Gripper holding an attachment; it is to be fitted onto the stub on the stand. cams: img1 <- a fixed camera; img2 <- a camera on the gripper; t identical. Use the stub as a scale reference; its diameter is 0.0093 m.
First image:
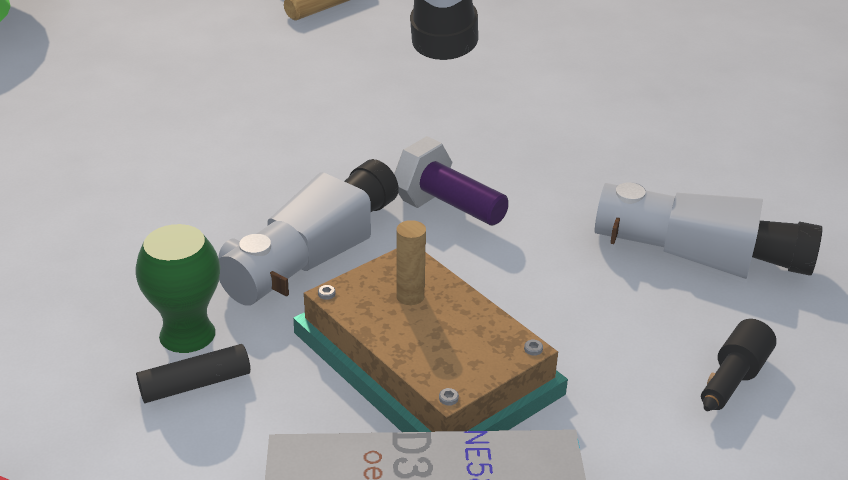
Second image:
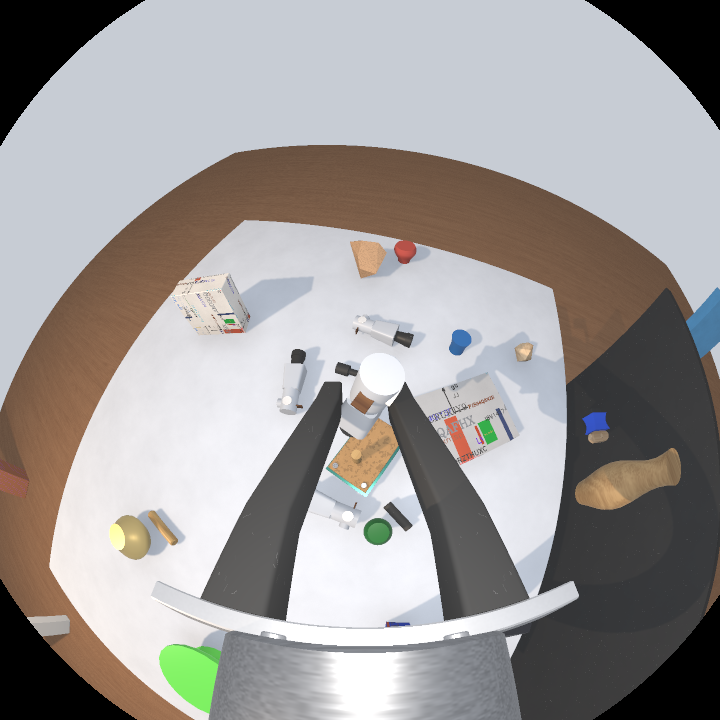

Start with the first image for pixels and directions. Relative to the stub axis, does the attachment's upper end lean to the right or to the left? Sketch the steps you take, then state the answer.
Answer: Leading end at [445, 39]
10 mm back along its center line: [443, 9]
If it were straight, that would be at [446, 6]
The difference has a component of 2.7 px to the left
At about 3.68 px/mm, that's 2.7 / 3.68 = 0.7 mm
Its upper end leans asin(0.7 / 10) = 4° that way, so its leading end points to the right
Final answer: Left
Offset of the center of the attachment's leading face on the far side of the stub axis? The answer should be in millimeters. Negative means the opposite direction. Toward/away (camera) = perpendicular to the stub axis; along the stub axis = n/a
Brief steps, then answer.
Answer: Leading end at [445, 39], stub at [411, 228]
Gap along the axis ≈ 66.7 mm
Pushed straight on, it lands at [439, 232]
Its miss has a component of 3.1 px nearer to the camera
Scale that way ≈ 1.89 px/mm
Offset = 3.1 / 1.89 = 1.6 mm
Final answer: -1.6
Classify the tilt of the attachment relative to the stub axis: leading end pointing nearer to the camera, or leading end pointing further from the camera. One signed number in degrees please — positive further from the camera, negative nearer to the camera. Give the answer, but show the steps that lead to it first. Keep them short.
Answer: If it were straight, the attachment would be seen about 63° from end-on
It's seen about 53° from end-on
Its upper end leans 63 - 53 = 10° nearer to the camera, so its leading end points further from the camera
Final answer: 10
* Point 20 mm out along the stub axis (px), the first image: [412, 175]
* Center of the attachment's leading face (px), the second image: [352, 424]
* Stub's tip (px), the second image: [356, 454]
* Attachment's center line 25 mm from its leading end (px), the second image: [359, 413]
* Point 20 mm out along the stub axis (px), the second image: [355, 450]
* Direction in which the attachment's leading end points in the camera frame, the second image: [-0.20, 0.48, 0.86]
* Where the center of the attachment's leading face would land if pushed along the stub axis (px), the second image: [355, 445]
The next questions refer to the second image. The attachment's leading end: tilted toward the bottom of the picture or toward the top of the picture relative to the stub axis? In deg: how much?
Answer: 1° up
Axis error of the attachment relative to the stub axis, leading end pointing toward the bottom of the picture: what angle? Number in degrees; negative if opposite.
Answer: -1
